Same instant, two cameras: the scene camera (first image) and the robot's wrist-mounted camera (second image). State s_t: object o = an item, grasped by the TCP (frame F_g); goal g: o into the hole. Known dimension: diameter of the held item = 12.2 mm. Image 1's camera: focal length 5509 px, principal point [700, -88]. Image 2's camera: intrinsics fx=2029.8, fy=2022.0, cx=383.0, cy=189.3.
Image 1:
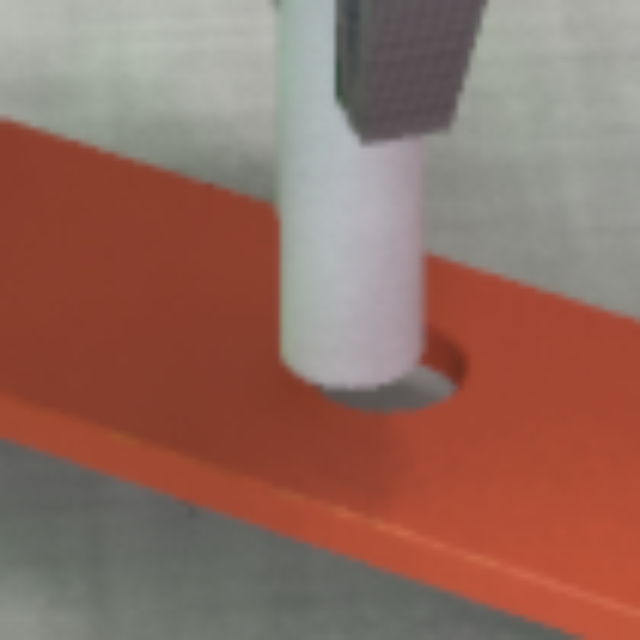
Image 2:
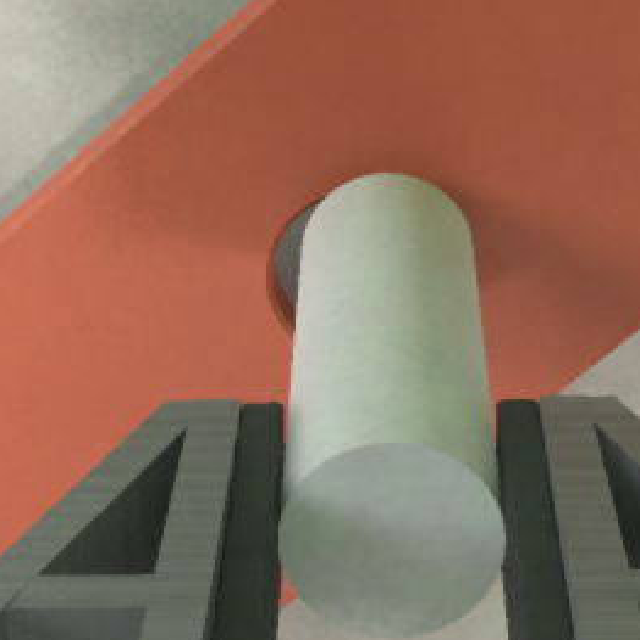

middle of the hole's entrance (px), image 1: [387, 364]
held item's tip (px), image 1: [351, 346]
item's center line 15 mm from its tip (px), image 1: [351, 199]
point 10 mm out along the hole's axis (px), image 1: [388, 267]
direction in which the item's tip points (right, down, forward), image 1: [-0.03, 0.86, 0.51]
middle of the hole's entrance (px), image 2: [362, 279]
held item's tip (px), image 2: [387, 252]
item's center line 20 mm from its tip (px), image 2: [389, 380]
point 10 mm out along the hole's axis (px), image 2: [361, 339]
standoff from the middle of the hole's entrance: 1 mm
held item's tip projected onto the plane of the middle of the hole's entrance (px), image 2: [387, 245]
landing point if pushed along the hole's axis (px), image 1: [351, 358]
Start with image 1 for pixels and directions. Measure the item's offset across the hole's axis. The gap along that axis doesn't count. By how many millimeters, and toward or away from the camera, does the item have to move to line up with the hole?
1 mm toward the camera.
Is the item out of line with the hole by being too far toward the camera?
No
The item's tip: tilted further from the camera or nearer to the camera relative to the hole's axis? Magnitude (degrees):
0.1° nearer
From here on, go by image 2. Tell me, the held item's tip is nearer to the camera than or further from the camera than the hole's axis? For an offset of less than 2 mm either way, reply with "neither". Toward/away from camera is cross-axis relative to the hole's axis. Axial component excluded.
nearer
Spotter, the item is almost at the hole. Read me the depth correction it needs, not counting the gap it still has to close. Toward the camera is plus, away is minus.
-3 mm
